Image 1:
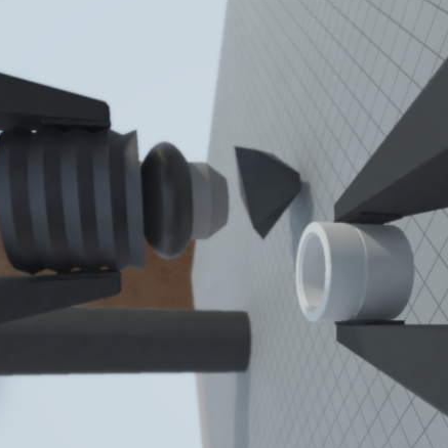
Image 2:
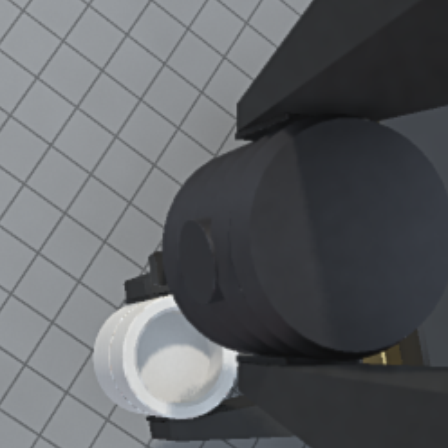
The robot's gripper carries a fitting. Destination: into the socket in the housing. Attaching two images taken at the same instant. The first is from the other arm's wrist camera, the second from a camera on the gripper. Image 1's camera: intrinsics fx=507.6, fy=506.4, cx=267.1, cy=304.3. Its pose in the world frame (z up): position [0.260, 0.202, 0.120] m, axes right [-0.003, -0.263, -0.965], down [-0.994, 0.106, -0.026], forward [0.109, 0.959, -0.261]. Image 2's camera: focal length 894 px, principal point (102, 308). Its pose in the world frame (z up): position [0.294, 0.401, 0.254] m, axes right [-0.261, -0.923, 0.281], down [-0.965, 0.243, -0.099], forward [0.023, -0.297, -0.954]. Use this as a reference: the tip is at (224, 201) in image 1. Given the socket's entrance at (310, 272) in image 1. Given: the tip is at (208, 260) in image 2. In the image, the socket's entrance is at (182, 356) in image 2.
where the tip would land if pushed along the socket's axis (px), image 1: (309, 205)
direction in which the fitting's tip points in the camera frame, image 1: [0.97, -0.06, 0.25]
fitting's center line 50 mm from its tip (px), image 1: (15, 202)
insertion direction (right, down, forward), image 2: [-0.28, 0.06, 0.96]
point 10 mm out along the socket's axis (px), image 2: (200, 355)
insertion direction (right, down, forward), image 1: [0.97, -0.01, 0.26]
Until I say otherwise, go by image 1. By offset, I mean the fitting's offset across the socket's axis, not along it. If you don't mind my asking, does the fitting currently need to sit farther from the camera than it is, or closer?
closer
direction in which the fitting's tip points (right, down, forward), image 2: [-0.28, 0.02, 0.96]
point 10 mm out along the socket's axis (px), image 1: (275, 271)
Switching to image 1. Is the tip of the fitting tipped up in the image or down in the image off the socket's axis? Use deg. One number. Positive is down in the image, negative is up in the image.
-3
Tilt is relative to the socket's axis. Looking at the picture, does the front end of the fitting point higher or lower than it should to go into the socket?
higher
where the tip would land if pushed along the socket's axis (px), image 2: (165, 272)
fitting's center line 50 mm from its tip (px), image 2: (353, 235)
